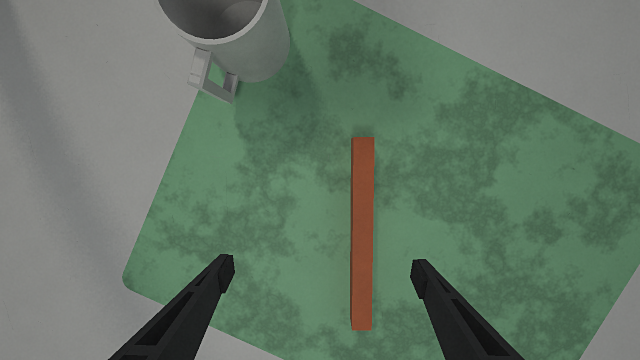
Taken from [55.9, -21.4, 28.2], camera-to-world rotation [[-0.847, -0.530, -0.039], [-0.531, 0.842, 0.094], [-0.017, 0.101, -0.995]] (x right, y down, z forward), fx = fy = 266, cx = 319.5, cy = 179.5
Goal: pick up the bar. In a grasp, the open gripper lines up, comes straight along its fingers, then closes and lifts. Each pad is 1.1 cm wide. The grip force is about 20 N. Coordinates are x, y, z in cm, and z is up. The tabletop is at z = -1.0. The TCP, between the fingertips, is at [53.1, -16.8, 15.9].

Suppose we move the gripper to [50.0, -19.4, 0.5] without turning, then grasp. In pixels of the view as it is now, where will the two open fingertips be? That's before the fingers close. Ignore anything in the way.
[321, 198] and [402, 200]

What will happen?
It's held firmly, and lifts cleanly.

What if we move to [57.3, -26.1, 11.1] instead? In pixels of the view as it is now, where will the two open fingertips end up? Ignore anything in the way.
[277, 76] and [413, 78]

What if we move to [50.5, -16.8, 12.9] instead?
[289, 265] and [432, 269]

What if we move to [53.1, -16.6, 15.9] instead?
[232, 266] and [409, 270]

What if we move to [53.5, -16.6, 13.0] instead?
[244, 241] and [387, 245]

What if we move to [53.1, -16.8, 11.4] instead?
[257, 234] and [388, 238]

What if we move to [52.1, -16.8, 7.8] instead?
[280, 227] and [388, 229]

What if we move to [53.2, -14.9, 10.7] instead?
[245, 254] and [369, 257]
